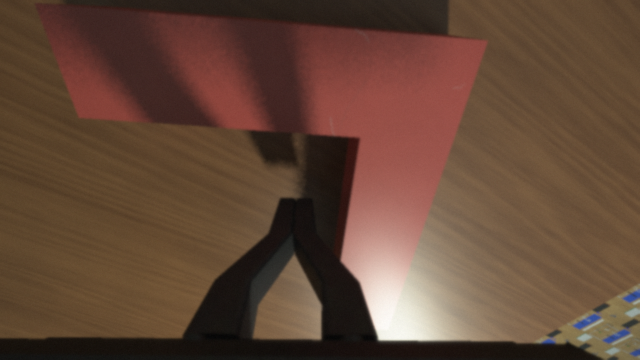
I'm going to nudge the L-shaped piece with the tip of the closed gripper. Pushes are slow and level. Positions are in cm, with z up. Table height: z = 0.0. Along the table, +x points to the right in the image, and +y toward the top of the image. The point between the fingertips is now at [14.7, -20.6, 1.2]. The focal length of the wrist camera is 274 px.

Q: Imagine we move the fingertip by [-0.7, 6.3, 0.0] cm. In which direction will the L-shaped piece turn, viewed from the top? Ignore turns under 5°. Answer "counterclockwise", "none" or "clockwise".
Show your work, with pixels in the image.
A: The push goes from [296, 210] to [266, 48].
In the image, it goes mostly up.
The center of mass is at [328, 162].
The push's line passes left of the center of mass.
Pushing up, left of the center of mass, turns it clockwise.
Answer: clockwise

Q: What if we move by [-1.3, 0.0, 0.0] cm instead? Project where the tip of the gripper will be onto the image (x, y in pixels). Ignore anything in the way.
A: [267, 210]
